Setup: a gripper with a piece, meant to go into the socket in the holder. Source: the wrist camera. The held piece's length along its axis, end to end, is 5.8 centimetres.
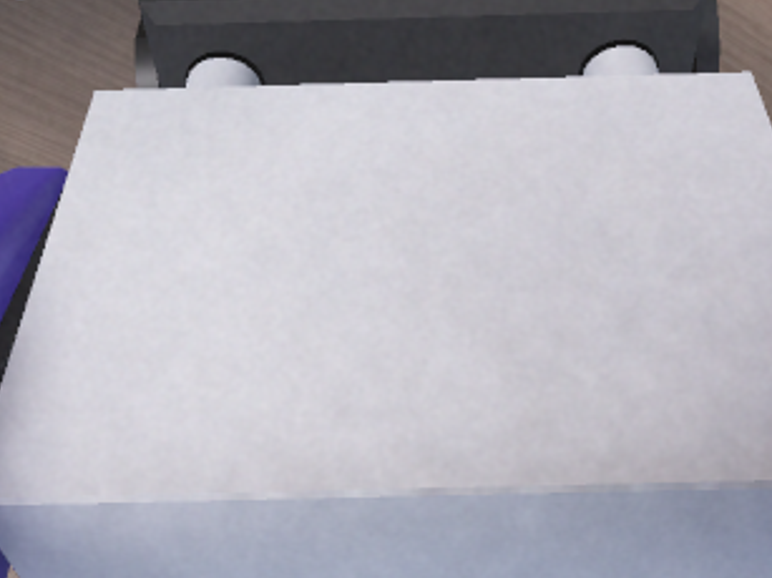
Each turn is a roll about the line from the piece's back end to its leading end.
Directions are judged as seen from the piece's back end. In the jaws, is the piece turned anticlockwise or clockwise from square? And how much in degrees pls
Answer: 0.0°

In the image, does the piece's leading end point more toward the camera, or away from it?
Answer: Away
